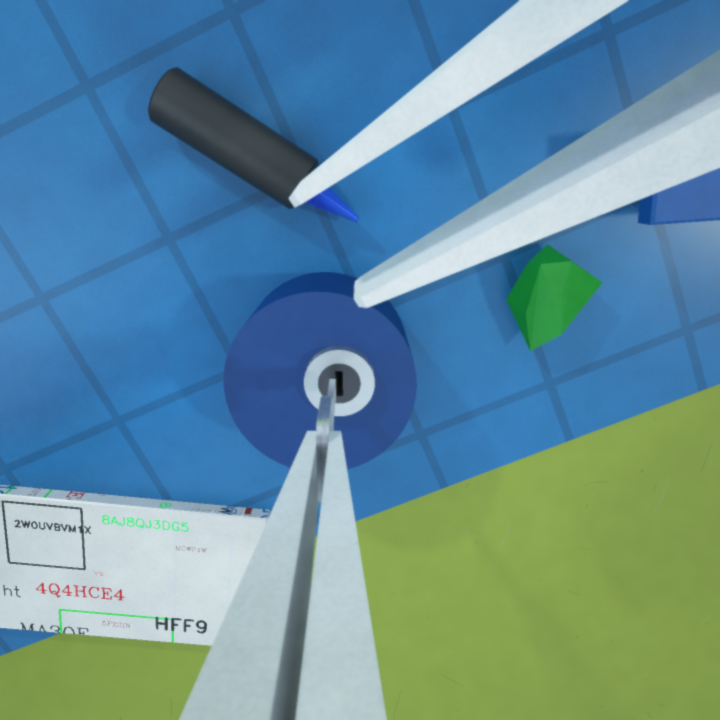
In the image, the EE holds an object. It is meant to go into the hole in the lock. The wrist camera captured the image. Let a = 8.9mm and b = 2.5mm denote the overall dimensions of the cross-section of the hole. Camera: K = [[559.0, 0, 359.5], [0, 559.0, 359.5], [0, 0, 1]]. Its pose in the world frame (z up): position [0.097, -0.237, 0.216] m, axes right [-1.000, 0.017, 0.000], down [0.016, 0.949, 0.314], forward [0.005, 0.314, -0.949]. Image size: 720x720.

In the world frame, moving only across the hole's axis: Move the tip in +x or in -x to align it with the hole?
-x
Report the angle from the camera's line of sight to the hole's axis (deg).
21
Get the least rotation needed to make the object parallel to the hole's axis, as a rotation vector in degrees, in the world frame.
[0, 0, 0]
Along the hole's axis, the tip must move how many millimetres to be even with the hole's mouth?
5.8 mm
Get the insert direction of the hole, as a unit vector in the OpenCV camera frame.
[0.00, -0.31, 0.95]
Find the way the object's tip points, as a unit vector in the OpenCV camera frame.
[0.00, -0.31, 0.95]
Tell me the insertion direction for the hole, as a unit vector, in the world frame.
[0.00, 0.00, -1.00]
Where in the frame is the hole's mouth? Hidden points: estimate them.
[339, 383]
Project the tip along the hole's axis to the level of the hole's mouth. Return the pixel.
[334, 381]
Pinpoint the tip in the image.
[333, 387]
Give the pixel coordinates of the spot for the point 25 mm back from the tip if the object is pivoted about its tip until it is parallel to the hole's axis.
[329, 420]
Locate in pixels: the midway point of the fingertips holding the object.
[325, 452]
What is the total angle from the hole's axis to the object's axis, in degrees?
0
